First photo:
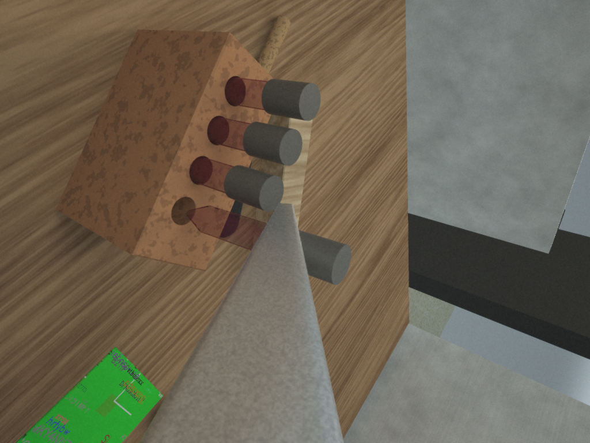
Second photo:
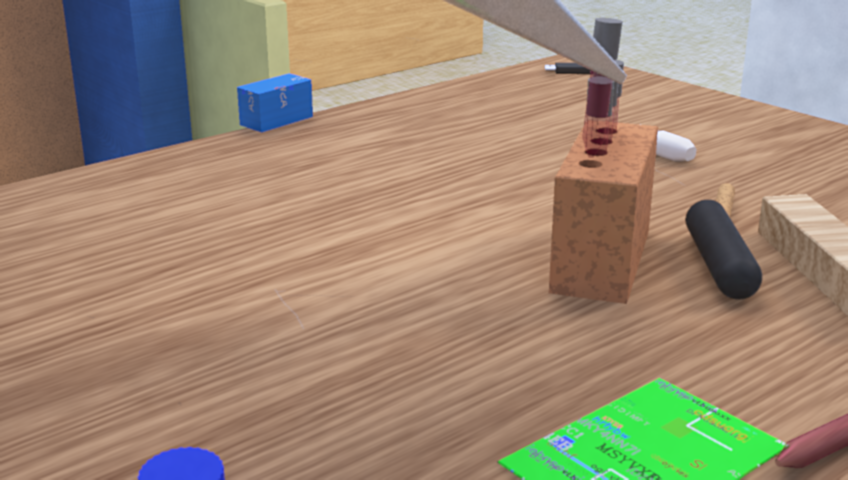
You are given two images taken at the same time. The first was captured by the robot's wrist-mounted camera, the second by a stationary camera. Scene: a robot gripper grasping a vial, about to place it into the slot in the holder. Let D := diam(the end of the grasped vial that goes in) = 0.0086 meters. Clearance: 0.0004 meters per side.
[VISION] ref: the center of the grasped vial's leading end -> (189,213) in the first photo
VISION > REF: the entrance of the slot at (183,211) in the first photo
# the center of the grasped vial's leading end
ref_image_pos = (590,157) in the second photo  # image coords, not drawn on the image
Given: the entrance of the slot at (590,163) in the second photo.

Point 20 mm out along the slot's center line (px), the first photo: (227,229)
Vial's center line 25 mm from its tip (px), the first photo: (250,234)
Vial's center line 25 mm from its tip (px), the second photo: (598,95)
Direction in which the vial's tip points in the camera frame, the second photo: [-0.07, 0.92, 0.37]
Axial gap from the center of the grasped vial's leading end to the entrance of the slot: 3 mm
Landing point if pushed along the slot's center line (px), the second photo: (590,163)
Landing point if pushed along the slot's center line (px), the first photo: (183,210)

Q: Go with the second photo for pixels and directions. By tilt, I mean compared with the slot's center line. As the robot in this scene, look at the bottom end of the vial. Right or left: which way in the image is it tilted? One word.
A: left

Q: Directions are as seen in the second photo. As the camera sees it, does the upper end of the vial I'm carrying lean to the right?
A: Yes

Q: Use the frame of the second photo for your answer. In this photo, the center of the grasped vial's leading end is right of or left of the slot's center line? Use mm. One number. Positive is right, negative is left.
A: 0

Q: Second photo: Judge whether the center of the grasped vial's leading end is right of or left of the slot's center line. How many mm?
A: 0 mm

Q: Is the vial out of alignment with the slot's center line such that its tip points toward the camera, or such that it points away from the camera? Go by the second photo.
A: Toward

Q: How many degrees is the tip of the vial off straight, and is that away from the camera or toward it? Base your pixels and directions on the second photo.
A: 3°, toward the camera

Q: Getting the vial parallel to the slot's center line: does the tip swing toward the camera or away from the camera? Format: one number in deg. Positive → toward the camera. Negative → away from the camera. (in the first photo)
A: -3
